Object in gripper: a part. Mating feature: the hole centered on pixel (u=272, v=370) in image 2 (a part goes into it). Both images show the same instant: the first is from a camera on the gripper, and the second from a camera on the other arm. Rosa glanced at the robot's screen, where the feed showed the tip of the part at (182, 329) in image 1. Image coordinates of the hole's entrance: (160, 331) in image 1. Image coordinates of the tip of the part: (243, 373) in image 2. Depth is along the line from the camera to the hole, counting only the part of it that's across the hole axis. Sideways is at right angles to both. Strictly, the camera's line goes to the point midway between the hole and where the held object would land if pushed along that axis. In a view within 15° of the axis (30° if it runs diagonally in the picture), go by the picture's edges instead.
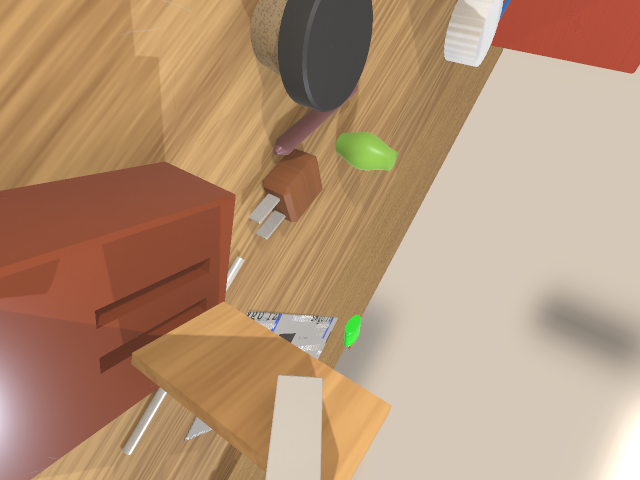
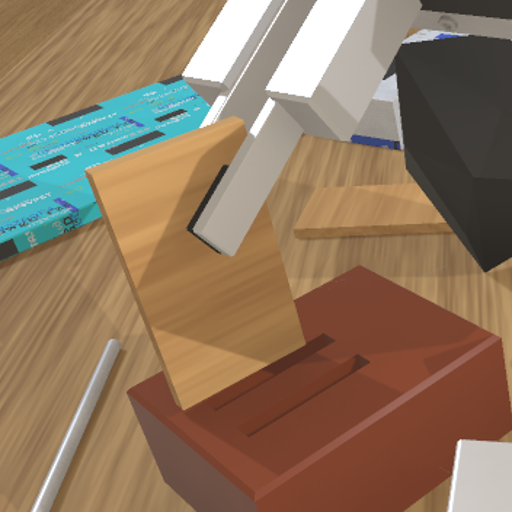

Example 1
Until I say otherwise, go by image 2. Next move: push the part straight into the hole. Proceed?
Not yet. Turn the part 3° counterclockwise, as seen from its rear end. Move the part 6.7 mm right. Then slide it straight in.
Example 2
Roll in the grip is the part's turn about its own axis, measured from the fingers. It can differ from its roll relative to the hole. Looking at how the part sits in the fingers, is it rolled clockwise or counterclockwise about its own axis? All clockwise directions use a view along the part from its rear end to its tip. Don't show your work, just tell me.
clockwise
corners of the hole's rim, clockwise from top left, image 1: (99, 358), (207, 296), (206, 310), (100, 374)
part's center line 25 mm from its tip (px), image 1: (246, 373)
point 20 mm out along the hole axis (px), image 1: (211, 367)
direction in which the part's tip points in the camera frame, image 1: [-0.83, -0.39, 0.39]
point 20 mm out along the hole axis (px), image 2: (251, 304)
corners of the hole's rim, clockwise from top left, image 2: (203, 402), (323, 333), (336, 340), (215, 411)
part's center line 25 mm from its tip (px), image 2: (215, 289)
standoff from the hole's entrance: 1.9 mm
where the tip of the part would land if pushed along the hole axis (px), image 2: (245, 379)
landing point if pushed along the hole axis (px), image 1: (178, 326)
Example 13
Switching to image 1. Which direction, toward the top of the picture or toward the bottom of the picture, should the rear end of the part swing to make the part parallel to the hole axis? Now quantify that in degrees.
0°
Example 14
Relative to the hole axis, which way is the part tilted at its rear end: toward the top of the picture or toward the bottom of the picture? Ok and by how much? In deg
0°
